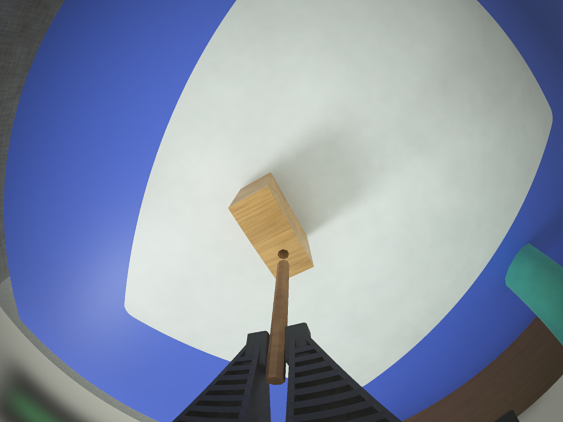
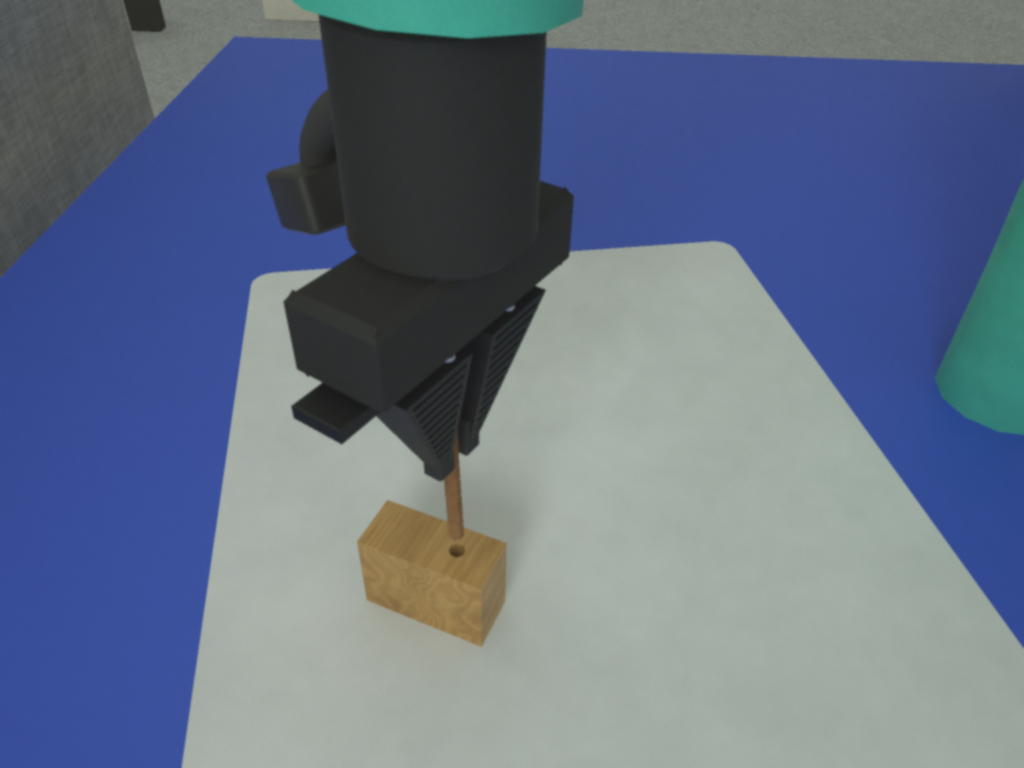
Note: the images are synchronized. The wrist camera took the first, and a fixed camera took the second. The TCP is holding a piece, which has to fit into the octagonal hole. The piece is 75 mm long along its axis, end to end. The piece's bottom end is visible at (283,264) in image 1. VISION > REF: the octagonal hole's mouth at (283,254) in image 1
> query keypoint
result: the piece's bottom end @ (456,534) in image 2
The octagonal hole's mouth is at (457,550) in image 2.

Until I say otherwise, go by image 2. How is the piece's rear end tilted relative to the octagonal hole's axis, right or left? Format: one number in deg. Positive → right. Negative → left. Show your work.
Tip at (456,534)
30 mm back along its center line: (452,490)
If it were straight, that would be at (454,487)
The difference has a component of 1.7 px left
At about 2.43 px/mm, that's 1.7 / 2.43 = 0.7 mm
Its rear end leans asin(0.7 / 30) = 1° that way, so its tip points right
Answer: -1
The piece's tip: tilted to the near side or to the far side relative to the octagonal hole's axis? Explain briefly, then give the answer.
Tip at (456,534)
30 mm back along its center line: (452,490)
If it were straight, that would be at (454,487)
The difference has a component of 2.5 px to the near side
At about 1.82 px/mm, that's 2.5 / 1.82 = 1.4 mm
Its rear end leans asin(1.4 / 30) = 3° that way, so its tip points to the far side
Answer: Far side
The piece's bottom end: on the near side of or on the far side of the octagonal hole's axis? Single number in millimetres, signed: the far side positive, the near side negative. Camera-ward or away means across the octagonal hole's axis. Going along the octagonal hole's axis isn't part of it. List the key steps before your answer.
Image 2: tip at (456,534), octagonal hole at (457,550)
Image 1: tip at (283,264), octagonal hole at (283,254)
Let g be the gap along the axis, d the offset away from image 2's camera, and s the offset to the right in image 2
s ≈ 0.0 mm
In image 2 it looks 7.1 mm out along the axis: 0.61 g + 0.79 d = 7.1
In image 1 it looks 6.1 mm out along the axis: 0.51 g - 0.71 d + 0.48 s = 6.1
Solving: g = 11.8 mm, d = -0.1 mm
Answer: -0.1
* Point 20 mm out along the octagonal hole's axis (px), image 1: (283,272)
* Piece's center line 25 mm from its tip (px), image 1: (281,292)
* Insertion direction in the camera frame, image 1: [0.00, -0.34, 0.94]
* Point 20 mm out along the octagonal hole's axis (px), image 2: (455,521)
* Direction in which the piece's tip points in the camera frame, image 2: [0.00, 0.73, 0.69]
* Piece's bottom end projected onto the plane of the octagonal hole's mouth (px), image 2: (457,550)
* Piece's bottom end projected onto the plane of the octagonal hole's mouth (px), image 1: (283,254)
